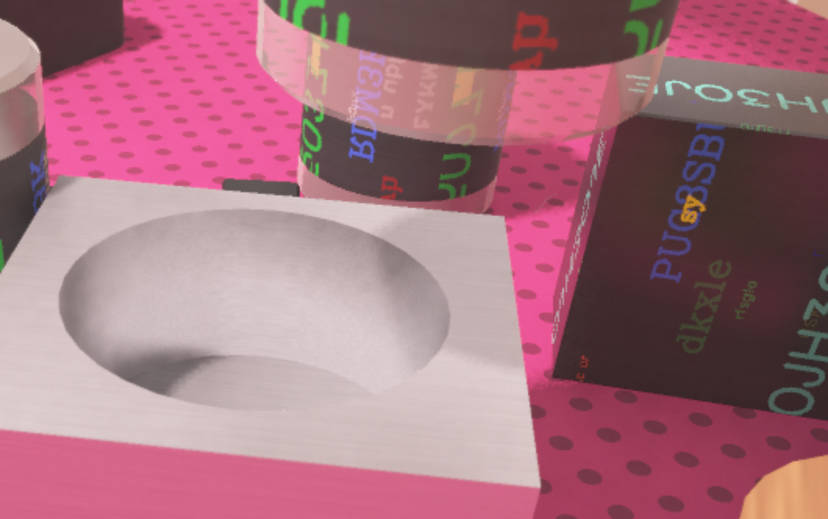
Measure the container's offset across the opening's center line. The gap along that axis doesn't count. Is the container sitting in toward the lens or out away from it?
out

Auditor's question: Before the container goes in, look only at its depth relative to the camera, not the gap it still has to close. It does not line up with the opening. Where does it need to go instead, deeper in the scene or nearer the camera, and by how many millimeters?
Nearer the camera, 6.1 mm

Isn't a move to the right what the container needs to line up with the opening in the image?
No

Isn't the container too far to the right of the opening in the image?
Yes

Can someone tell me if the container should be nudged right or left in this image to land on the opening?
It should be nudged left.
